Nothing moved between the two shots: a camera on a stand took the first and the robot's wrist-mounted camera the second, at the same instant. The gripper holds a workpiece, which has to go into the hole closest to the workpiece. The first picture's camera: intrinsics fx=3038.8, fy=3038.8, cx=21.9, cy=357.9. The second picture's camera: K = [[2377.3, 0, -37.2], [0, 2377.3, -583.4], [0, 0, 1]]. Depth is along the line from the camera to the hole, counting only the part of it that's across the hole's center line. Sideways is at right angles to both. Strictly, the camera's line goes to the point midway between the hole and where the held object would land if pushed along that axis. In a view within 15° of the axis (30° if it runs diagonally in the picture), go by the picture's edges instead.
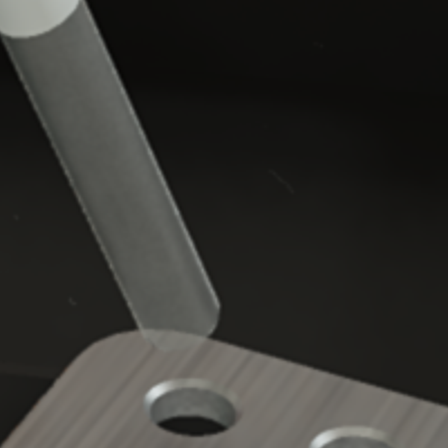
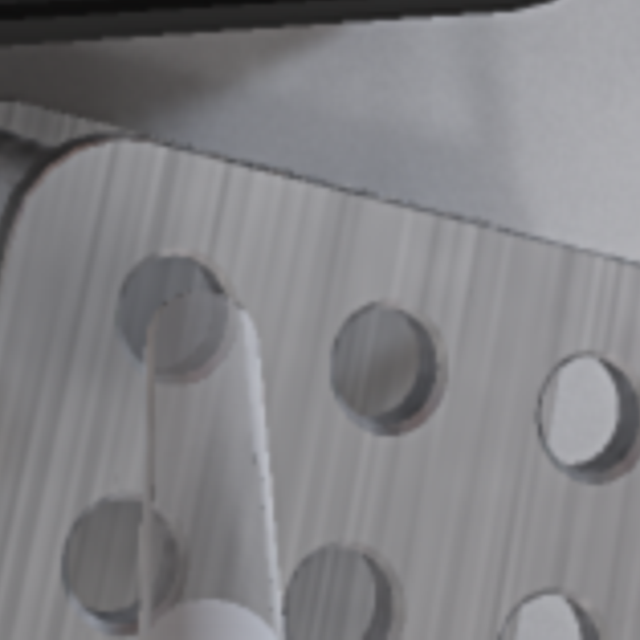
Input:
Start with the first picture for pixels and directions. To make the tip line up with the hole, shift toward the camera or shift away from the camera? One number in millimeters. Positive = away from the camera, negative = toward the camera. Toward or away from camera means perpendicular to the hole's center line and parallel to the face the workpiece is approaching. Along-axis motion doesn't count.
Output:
-0.1
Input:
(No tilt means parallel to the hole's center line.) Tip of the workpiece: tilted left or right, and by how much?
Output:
Right by 20°
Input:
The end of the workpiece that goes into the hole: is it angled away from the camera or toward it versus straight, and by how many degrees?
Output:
Away from the camera, 12°
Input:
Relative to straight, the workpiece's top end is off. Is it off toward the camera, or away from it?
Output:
toward
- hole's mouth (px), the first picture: (193, 407)
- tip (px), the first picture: (182, 323)
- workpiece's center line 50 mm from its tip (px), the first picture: (42, 17)
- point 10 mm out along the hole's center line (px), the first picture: (197, 339)
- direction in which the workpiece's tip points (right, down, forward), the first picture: [0.34, 0.66, 0.67]
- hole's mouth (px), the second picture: (177, 316)
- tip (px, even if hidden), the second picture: (201, 340)
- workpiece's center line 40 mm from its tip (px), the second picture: (209, 579)
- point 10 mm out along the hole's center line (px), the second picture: (213, 333)
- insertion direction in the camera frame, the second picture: [-0.24, 0.20, 0.95]
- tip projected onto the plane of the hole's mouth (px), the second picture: (158, 319)
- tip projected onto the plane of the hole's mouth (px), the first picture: (177, 405)
